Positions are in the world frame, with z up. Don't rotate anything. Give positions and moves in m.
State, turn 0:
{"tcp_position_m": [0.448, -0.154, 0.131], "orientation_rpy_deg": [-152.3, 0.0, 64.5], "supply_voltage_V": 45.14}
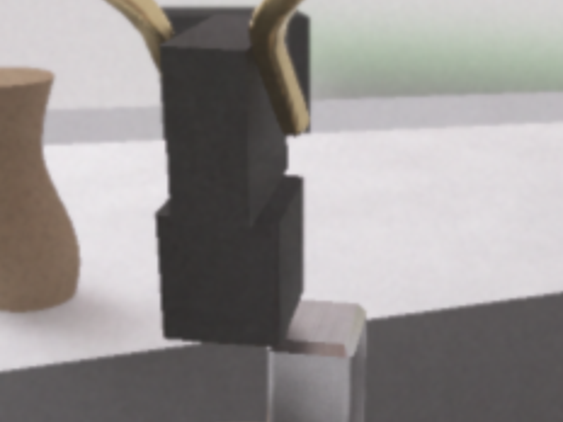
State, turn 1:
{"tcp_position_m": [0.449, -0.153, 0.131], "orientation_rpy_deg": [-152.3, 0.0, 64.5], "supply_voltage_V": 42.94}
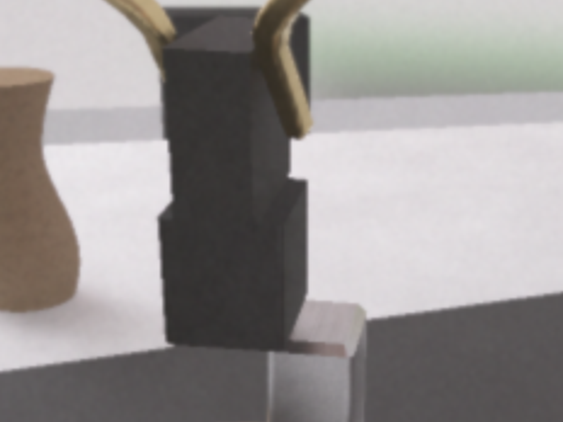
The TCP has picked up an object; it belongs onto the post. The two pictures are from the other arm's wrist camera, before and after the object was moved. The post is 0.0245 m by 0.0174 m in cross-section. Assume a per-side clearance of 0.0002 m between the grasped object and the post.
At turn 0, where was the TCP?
[0.448, -0.154, 0.131]
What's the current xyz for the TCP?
[0.449, -0.153, 0.131]
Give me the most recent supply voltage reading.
42.94 V
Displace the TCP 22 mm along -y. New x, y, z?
[0.449, -0.175, 0.131]
